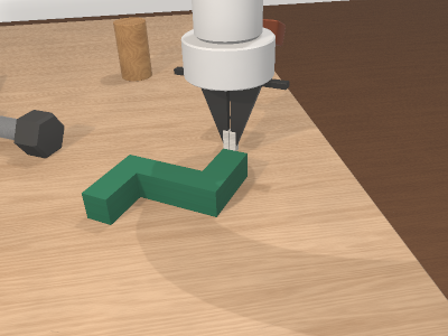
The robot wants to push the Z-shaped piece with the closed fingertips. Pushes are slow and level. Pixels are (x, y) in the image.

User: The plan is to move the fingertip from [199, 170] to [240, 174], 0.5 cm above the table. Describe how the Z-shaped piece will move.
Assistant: It slides, and turns clockwise by about 20° (seen from above).

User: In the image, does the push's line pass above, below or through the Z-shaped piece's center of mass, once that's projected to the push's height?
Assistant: Above it

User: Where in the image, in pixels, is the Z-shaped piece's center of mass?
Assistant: [170, 184]

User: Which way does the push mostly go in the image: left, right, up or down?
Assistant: right
